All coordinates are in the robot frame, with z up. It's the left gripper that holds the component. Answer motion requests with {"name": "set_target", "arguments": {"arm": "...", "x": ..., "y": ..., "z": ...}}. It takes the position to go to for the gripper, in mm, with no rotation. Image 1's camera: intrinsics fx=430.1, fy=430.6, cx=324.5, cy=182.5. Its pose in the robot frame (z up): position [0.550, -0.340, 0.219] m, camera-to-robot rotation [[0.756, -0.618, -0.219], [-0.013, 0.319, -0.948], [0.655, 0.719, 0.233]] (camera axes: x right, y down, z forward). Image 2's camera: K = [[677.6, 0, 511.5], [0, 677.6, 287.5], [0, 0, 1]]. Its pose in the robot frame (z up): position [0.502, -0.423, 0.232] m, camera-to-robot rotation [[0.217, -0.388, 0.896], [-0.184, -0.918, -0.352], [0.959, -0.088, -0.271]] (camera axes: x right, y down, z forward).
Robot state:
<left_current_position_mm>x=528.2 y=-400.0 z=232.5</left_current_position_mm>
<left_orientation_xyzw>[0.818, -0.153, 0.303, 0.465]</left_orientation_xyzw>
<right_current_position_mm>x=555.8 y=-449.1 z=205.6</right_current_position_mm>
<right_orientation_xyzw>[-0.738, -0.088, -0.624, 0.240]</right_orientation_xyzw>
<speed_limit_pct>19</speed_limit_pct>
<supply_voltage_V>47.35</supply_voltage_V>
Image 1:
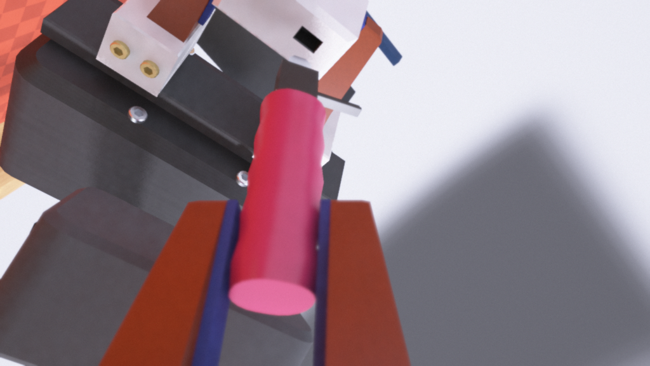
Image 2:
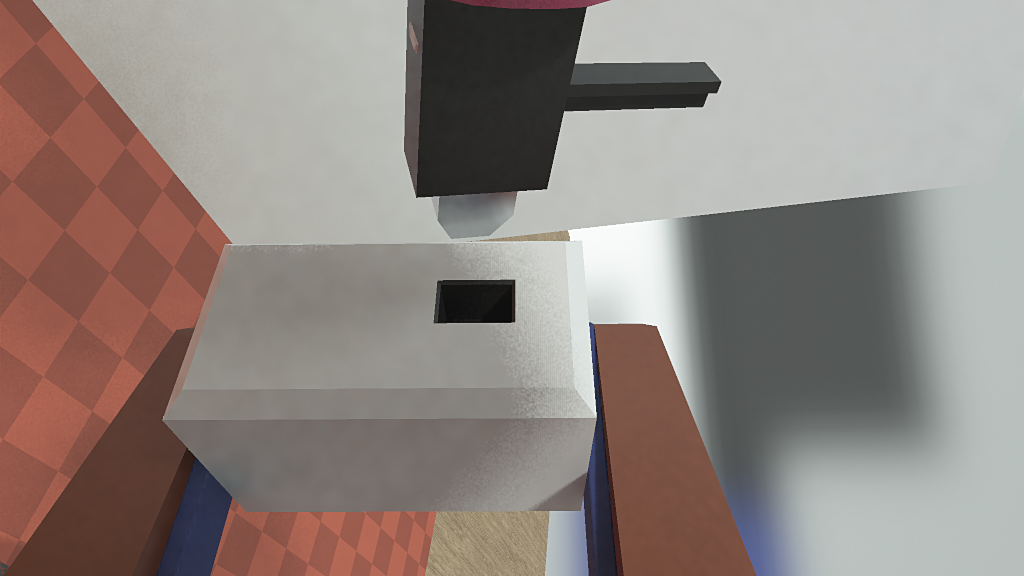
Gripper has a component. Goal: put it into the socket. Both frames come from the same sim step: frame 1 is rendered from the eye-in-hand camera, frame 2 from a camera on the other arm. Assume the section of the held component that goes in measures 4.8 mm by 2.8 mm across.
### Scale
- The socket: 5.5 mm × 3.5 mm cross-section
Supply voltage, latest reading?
47.35 V

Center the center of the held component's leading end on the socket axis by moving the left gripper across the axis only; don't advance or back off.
{"name": "set_target", "arguments": {"arm": "left", "x": 528.3, "y": -399.9, "z": 232.5}}
